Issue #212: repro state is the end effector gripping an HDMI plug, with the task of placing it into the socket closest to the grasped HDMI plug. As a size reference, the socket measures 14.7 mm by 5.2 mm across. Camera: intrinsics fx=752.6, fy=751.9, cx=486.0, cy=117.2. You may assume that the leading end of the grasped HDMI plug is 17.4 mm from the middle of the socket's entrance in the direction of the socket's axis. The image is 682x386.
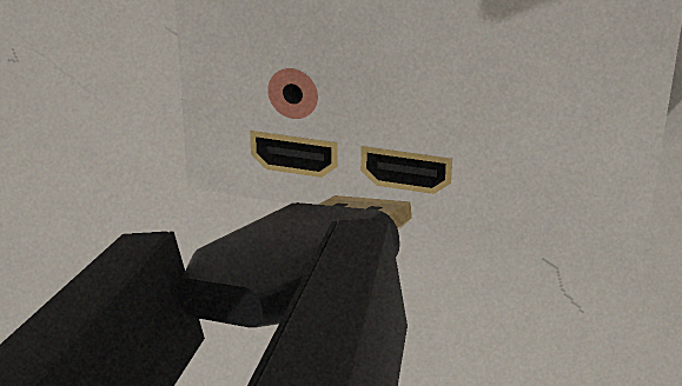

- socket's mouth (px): (405, 171)
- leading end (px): (374, 211)
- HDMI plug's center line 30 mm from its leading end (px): (241, 289)
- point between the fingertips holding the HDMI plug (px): (265, 281)
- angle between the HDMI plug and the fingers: 22°
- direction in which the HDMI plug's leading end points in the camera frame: [0.41, -0.21, 0.89]
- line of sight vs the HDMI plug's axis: 38°
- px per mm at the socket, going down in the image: 5.1
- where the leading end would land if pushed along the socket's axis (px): (404, 169)
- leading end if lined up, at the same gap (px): (375, 213)

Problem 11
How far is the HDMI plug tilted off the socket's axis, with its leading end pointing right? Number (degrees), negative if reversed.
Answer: 14

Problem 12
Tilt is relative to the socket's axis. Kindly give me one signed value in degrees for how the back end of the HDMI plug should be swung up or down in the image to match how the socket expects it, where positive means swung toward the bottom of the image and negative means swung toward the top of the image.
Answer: +5°

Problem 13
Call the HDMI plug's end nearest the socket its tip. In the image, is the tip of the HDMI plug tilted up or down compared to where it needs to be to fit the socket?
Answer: down

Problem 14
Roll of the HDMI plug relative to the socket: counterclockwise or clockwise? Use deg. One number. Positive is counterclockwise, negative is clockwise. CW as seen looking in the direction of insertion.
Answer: 10

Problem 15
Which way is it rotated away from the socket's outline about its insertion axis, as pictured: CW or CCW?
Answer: CCW

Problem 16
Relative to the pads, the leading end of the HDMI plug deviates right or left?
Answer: right

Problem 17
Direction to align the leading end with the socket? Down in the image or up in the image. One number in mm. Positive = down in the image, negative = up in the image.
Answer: 0.3
